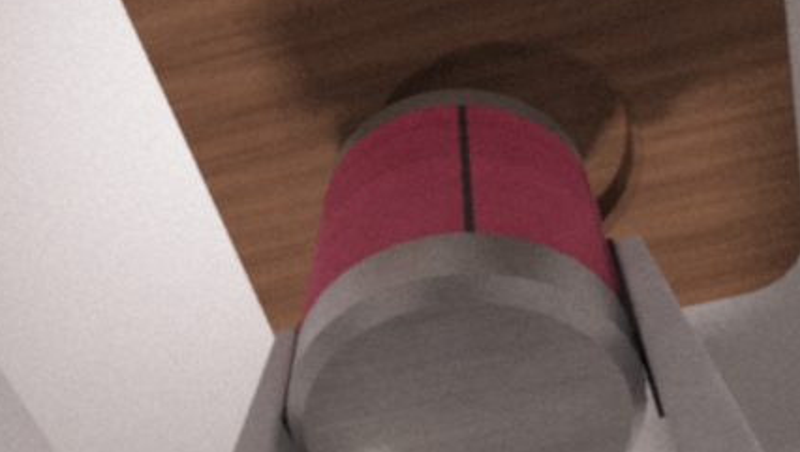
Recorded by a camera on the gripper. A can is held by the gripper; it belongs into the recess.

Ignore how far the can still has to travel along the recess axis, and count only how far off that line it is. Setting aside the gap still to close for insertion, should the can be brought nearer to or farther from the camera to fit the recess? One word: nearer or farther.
nearer

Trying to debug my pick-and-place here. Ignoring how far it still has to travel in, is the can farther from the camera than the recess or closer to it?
Farther

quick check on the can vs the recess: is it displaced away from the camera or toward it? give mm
away from the camera, 1.5 mm

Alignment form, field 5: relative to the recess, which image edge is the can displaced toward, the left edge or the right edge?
Left edge

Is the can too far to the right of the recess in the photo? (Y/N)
N

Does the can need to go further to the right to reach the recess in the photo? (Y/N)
Y
